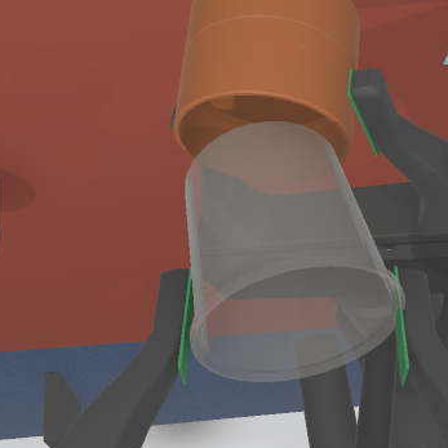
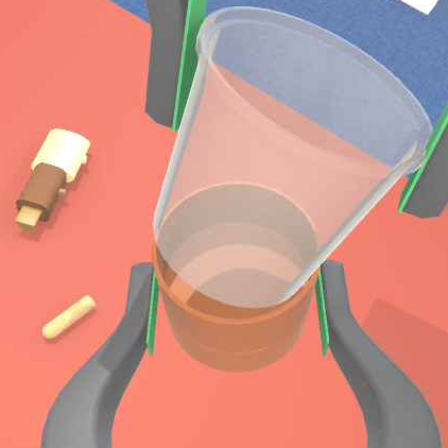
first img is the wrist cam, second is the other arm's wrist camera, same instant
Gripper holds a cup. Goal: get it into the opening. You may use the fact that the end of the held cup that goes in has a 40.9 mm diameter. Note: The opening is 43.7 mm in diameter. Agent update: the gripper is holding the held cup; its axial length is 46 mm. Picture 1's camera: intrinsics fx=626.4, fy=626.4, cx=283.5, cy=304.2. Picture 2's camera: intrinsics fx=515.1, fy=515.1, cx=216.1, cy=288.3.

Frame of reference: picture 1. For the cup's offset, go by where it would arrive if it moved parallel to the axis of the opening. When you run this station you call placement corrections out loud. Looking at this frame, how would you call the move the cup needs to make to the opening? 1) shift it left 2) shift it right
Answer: 1
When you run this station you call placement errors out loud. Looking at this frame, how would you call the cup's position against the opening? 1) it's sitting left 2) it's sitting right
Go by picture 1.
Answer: 2
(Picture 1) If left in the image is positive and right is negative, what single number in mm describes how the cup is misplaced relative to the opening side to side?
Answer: -1 mm
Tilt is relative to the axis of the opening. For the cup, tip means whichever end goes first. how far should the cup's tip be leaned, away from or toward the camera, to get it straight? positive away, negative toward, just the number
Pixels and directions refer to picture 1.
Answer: -20°
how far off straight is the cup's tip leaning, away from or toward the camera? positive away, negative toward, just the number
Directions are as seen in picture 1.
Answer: +20°
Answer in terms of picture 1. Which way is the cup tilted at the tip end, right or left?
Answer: Left
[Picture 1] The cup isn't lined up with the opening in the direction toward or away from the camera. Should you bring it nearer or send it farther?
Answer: Nearer
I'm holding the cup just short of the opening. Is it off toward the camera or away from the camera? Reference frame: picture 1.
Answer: It's off away from the camera.
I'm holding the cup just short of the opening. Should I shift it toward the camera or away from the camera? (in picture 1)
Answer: I should shift it toward the camera.
